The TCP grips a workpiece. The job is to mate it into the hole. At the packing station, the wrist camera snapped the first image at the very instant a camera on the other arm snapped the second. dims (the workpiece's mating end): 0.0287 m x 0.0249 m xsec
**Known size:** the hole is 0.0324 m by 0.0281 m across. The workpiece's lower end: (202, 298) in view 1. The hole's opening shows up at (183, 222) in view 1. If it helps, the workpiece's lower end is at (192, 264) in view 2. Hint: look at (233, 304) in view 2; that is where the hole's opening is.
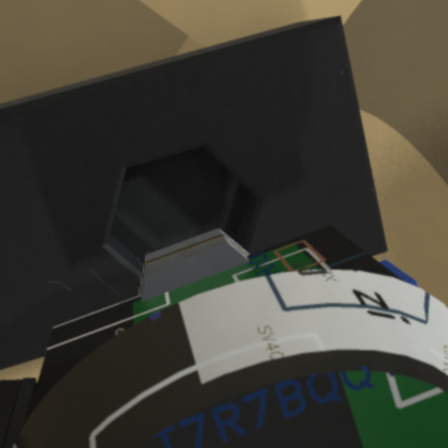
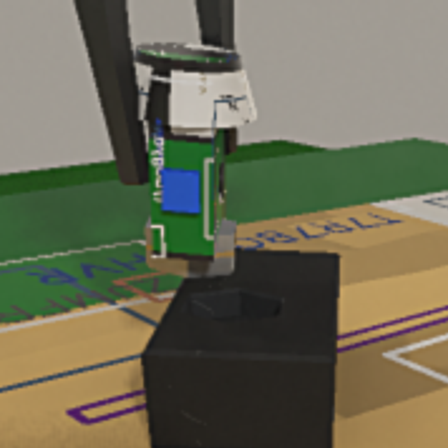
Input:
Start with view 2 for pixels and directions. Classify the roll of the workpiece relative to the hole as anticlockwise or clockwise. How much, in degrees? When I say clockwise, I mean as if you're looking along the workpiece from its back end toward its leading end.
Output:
anticlockwise, 4°

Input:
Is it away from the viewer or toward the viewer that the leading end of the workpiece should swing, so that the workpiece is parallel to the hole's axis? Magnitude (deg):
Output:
toward, 1°

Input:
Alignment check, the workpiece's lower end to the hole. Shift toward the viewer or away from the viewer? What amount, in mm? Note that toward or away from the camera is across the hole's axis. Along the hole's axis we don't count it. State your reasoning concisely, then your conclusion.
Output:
View 2: leading end at (192, 264), hole at (233, 304)
View 1: leading end at (202, 298), hole at (183, 222)
Let g be the gap along the axis, d the offset away from view 2's camera, and s the offset to the right in view 2
s ≈ -11.7 mm
In view 2 it looks 11.3 mm out along the axis: 0.95 g + 0.3 d + 0.01 s = 11.3
In view 1 it looks -1.2 mm across the axis (right is positive): -1.0 d - 0.1 s = -1.2
Solving: g = 11.3 mm, d = 2.4 mm
=> toward, 2.4 mm

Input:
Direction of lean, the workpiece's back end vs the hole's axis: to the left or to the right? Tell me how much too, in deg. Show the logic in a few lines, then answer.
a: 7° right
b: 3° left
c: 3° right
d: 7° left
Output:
Leading end at (192, 264)
50 mm back along its center line: (189, 70)
If it were straight, that would be at (179, 69)
The difference has a component of 10.3 px to the right
At about 3.86 px/mm, that's 10.3 / 3.86 = 2.7 mm
Its back end leans asin(2.7 / 50) = 3° that way, so its leading end points to the left
=> c
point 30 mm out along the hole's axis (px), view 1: (203, 281)
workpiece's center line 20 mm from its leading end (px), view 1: (219, 348)
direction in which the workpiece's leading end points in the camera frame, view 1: [-0.11, -0.14, 0.98]
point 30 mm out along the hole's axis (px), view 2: (229, 199)
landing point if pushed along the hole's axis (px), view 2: (194, 302)
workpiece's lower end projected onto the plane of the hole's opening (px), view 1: (195, 275)
